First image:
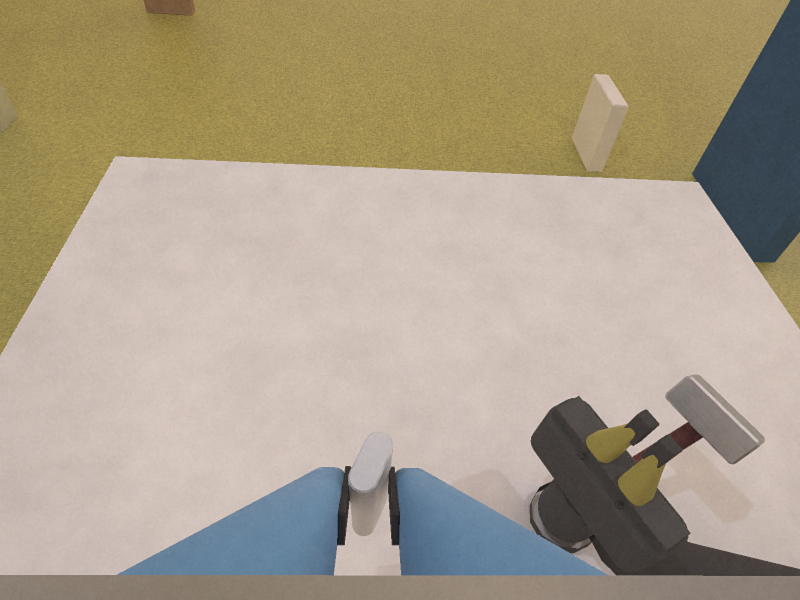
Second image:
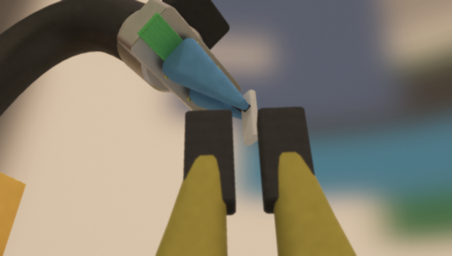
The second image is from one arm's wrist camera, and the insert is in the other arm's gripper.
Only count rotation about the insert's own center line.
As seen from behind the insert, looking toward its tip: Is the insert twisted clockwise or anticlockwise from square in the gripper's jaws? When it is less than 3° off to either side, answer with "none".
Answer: clockwise
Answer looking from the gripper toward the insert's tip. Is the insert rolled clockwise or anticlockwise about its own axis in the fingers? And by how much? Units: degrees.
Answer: 24° clockwise
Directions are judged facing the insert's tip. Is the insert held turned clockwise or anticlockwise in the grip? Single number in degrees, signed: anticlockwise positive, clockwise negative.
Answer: 24
